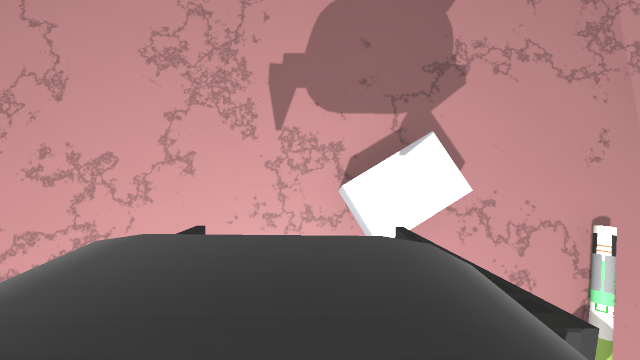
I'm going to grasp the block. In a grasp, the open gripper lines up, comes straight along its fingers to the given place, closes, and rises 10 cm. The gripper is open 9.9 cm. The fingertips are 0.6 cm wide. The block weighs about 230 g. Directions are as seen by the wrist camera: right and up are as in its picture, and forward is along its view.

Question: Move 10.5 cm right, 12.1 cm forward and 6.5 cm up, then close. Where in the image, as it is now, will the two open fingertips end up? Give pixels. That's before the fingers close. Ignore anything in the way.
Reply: [367, 139] and [471, 140]

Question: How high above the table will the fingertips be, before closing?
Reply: 1.8 cm

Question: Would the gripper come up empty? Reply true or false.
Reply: true
